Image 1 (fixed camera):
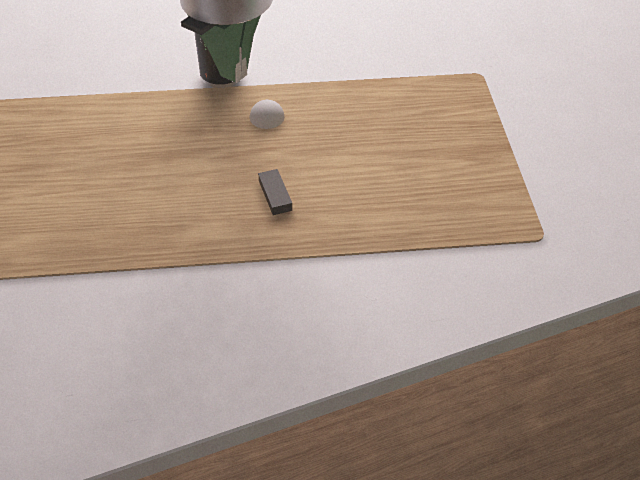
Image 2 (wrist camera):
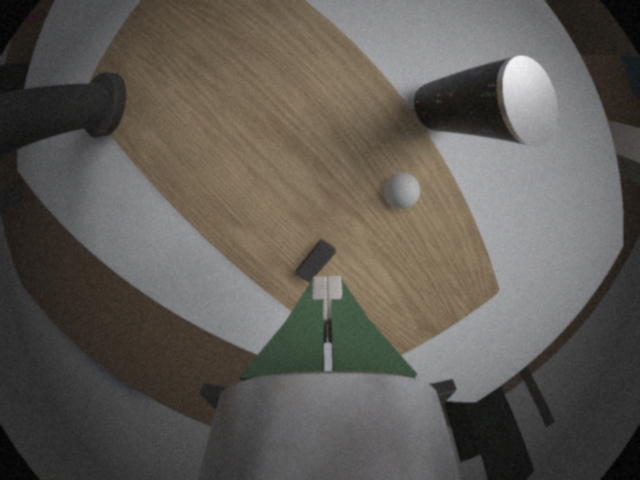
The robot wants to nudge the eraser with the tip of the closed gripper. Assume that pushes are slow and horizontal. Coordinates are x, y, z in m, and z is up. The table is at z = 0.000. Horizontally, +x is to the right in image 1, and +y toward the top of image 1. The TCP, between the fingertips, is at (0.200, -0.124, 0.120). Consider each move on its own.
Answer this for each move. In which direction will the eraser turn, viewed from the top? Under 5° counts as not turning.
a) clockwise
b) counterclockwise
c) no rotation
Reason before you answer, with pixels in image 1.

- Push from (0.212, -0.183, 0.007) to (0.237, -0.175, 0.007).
Center of mass: (275, 191)
Path: (251, 203) to (275, 197)
Looking along the push, its line passes 0.010 m right of the center of mass.
Pushing on the right turns it counterclockwise.
Answer: b

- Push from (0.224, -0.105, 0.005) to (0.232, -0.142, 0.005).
Center of mass: (275, 191)
Path: (266, 153) to (272, 176)
Looking along the push, its line passes 0.001 m left of the center of mass.
That leaves almost no lever to turn it.
Answer: c

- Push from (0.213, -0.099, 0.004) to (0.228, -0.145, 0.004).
Center of mass: (275, 191)
Path: (256, 149) to (268, 179)
Looking along the push, its line passes 0.001 m right of the center of mass.
That leaves almost no lever to turn it.
Answer: c

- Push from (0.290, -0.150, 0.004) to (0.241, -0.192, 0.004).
Center of mass: (275, 191)
Path: (327, 182) to (279, 212)
Looking along the push, its line passes 0.024 m left of the center of mass.
Pushing on the left turns it clockwise.
Answer: a

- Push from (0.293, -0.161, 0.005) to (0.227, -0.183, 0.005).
Center of mass: (275, 191)
Path: (330, 189) to (265, 204)
Looking along the push, its line passes 0.014 m left of the center of mass.
Pushing on the left turns it clockwise.
Answer: a

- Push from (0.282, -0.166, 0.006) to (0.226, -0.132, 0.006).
Center of mass: (275, 191)
Path: (319, 192) to (267, 169)
Looking along the push, its line passes 0.023 m right of the center of mass.
Pushing on the right turns it counterclockwise.
Answer: b
